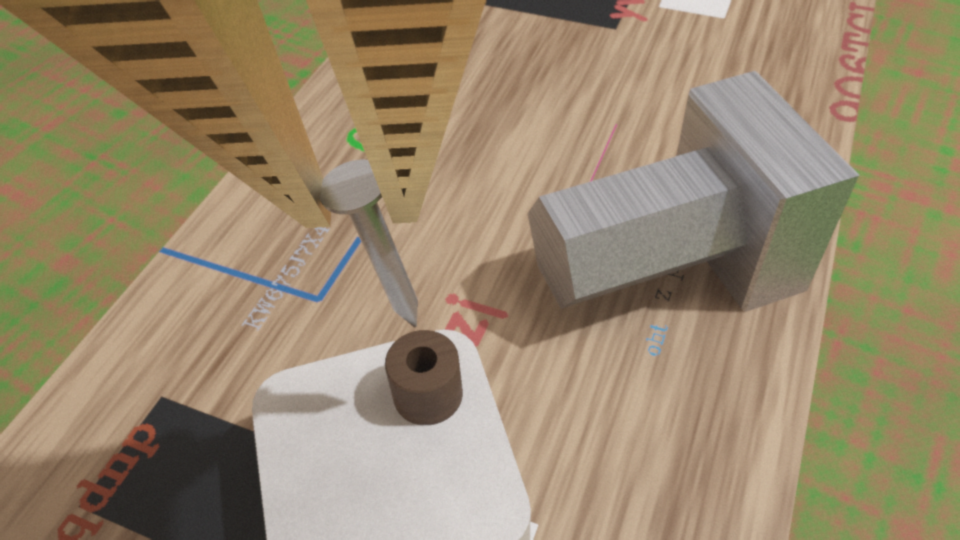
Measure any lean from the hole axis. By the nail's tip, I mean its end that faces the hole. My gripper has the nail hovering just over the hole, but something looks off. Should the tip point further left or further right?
Further left.
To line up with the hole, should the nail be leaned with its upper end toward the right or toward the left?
Its upper end should be leaned toward the right.
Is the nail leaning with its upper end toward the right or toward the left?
Its upper end is leaning toward the left.
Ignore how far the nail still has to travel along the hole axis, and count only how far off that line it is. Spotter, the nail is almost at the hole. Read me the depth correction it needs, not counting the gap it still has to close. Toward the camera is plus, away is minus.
-2.1 mm
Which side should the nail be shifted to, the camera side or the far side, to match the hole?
The far side, 2.1 mm.
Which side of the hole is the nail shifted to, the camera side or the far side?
The camera side, 2.1 mm.
